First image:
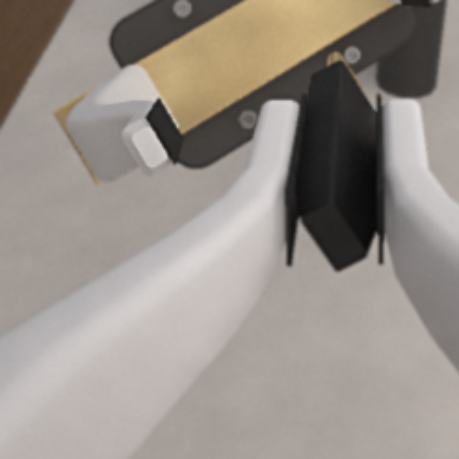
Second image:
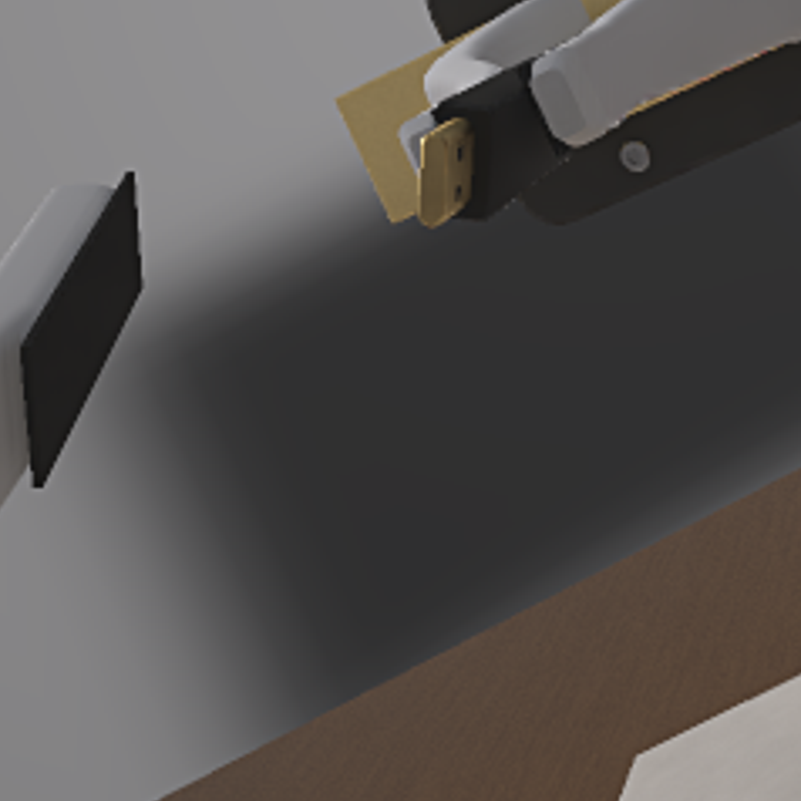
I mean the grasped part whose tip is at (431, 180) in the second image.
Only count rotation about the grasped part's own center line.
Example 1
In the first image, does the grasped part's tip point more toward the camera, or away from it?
Away

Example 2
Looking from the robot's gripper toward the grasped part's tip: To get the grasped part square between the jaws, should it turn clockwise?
Yes

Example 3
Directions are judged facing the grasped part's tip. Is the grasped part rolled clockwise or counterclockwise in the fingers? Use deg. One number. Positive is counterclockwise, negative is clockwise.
-30
